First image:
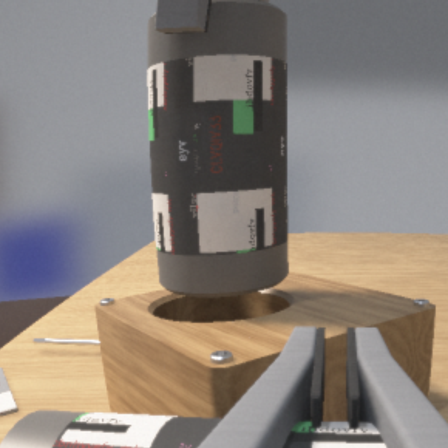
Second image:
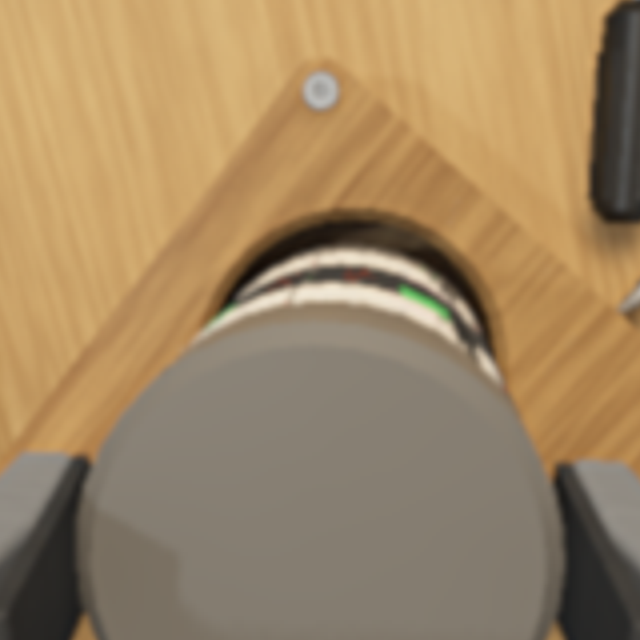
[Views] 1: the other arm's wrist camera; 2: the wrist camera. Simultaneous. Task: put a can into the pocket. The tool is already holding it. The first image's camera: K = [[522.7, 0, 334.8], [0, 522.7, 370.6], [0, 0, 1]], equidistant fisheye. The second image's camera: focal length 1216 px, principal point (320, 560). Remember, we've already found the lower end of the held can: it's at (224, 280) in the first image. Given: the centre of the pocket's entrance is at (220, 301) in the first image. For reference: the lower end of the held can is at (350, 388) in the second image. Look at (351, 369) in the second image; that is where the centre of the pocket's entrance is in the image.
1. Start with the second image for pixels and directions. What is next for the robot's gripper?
Tilt the can's tail end 3 degrees to the right, pivoting on its leading end. Shift the can 1.9 mm toward the top of the picture. Then push it straight in.
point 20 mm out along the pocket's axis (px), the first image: (218, 251)
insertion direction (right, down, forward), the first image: [-0.01, 0.93, 0.37]
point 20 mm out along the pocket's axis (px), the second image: (354, 388)
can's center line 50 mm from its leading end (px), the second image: (338, 452)
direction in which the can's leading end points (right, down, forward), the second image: [0.06, -0.32, 0.95]
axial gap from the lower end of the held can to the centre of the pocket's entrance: 8.9 mm
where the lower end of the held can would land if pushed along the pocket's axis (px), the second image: (349, 379)
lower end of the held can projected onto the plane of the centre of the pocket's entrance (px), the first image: (225, 302)
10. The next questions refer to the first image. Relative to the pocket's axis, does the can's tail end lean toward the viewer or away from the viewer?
toward
